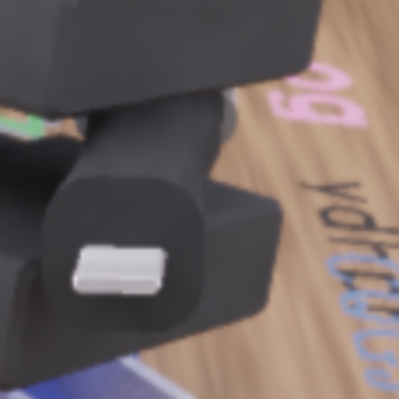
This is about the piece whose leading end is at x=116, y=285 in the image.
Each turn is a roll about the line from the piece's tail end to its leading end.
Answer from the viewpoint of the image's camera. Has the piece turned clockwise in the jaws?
no
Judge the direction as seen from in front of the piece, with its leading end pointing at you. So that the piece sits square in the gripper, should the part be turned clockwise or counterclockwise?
clockwise
